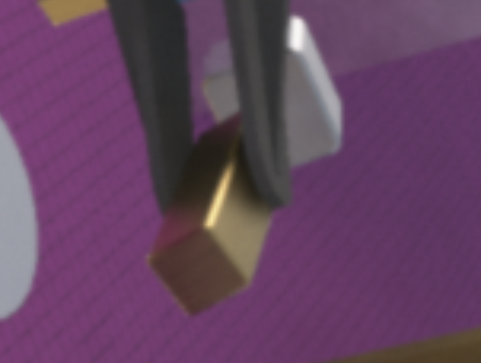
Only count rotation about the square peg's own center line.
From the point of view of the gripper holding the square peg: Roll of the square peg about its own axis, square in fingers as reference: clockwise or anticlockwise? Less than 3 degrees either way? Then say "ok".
clockwise
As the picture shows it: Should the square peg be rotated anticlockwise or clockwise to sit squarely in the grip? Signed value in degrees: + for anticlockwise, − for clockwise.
-13.2
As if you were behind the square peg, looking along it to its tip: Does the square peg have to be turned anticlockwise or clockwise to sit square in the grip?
anticlockwise
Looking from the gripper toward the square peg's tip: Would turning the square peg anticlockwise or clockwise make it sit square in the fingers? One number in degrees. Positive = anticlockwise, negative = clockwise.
13.2
